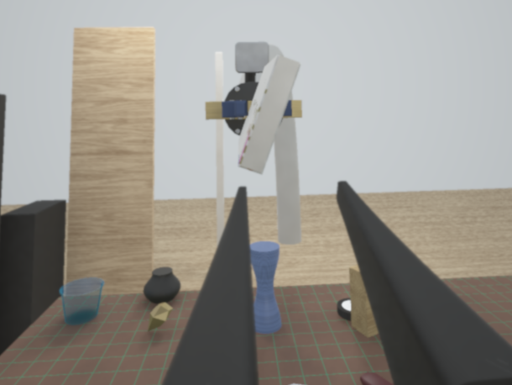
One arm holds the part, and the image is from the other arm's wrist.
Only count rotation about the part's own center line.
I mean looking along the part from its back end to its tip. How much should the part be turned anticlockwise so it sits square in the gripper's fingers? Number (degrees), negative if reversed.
-20
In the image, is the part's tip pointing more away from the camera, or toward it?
toward
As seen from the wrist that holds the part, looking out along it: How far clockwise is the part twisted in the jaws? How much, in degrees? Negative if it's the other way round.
-20
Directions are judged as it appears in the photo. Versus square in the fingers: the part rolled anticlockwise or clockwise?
clockwise
